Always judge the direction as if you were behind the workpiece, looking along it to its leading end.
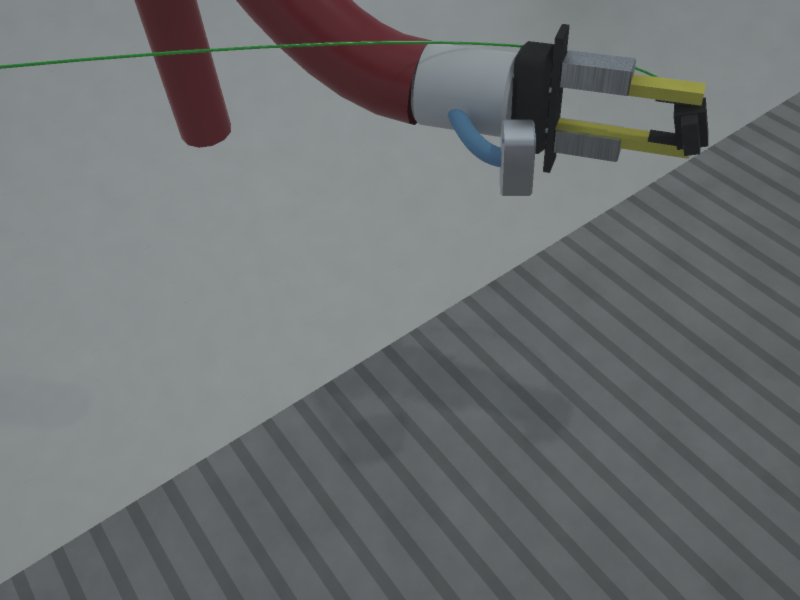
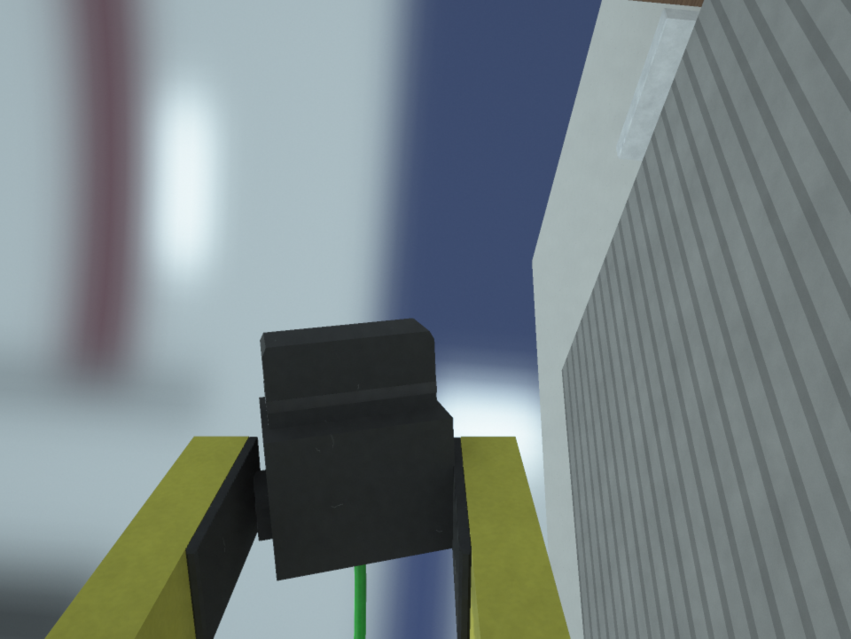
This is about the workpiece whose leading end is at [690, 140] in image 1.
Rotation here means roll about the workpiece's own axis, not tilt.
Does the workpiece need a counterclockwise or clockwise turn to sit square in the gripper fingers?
Counterclockwise
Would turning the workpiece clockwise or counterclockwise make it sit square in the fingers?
Counterclockwise
